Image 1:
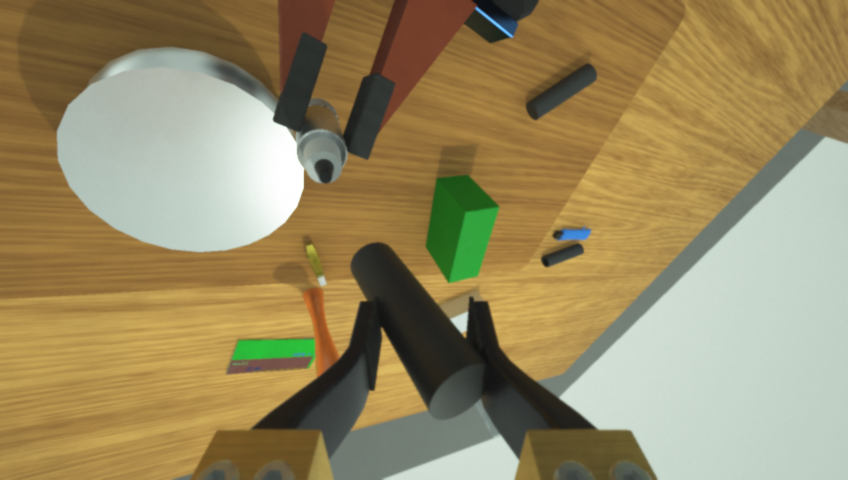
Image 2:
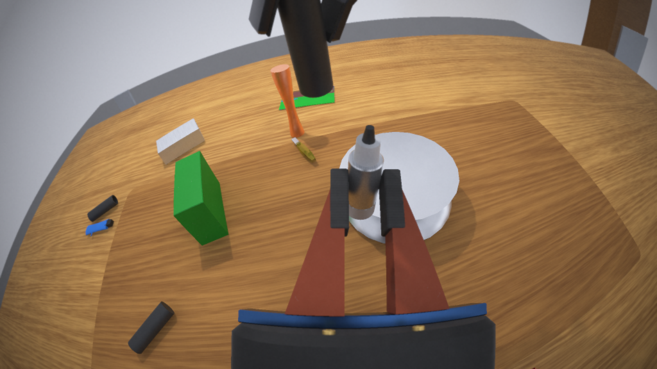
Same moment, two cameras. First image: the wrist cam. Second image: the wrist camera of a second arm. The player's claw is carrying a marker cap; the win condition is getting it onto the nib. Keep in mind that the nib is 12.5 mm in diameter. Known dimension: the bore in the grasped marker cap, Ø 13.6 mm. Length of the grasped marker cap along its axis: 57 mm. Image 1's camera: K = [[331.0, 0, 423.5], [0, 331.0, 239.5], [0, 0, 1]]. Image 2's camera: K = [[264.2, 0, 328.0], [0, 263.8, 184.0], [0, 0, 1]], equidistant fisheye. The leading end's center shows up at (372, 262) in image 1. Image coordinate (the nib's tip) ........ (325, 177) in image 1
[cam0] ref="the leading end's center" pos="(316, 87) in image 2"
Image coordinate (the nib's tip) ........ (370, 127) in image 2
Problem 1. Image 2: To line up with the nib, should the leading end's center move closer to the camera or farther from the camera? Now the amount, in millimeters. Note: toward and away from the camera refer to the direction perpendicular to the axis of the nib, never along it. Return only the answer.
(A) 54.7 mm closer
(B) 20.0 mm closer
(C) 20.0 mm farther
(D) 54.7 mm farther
B
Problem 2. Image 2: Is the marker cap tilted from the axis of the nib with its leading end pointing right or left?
Right
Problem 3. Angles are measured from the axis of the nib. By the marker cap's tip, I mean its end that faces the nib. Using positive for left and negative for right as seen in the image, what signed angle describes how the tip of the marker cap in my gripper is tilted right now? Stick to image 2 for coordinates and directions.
-5.9°
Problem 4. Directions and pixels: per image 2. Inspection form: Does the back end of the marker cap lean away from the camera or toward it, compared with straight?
The back end leans 11.3° toward the camera.
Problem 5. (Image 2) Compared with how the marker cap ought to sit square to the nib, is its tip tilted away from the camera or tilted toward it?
Away from the camera
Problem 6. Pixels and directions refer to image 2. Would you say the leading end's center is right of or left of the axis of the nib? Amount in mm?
Left, 25.0 mm
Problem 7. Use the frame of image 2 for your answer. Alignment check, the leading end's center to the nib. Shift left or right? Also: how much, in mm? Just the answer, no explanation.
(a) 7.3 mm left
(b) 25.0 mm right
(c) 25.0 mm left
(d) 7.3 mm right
b
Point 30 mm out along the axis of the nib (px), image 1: (333, 233)
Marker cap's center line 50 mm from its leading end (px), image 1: (445, 368)
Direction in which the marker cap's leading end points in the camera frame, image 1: [-0.46, -0.45, 0.76]
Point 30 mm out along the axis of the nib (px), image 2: (376, 64)
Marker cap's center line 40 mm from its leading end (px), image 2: (300, 11)
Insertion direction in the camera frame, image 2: [0.01, 0.66, 0.75]
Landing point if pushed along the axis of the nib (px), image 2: (316, 102)
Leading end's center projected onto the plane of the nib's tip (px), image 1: (369, 247)
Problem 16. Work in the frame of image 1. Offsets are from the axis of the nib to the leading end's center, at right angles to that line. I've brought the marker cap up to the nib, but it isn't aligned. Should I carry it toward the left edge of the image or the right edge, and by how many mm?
The left edge, 9.1 mm
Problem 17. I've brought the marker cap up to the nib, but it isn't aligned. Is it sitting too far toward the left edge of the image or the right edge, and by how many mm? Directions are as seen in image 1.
The right edge, 9.1 mm
